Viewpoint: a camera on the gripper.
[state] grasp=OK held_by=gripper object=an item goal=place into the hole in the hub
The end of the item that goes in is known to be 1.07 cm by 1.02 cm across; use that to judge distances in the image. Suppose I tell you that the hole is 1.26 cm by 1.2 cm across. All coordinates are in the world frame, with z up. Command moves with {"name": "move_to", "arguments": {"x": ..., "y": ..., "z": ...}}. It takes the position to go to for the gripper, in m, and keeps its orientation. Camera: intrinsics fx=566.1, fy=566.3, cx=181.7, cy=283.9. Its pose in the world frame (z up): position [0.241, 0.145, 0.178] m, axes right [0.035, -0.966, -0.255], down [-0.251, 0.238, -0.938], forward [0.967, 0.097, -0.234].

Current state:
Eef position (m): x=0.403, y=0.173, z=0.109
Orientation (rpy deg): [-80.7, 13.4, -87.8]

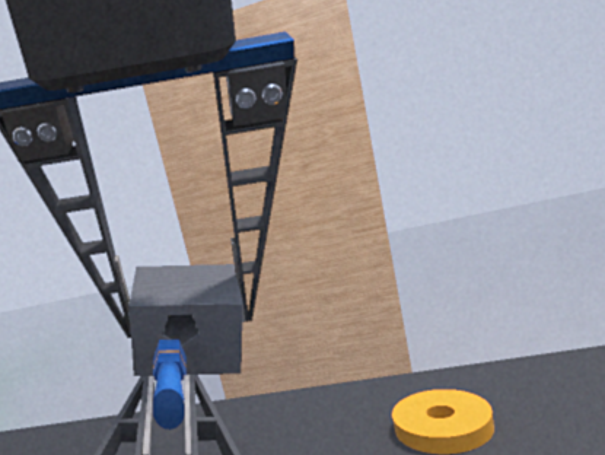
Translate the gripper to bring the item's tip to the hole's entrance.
{"name": "move_to", "arguments": {"x": 0.411, "y": 0.168, "z": 0.113}}
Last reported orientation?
[-80.7, 13.4, -87.8]
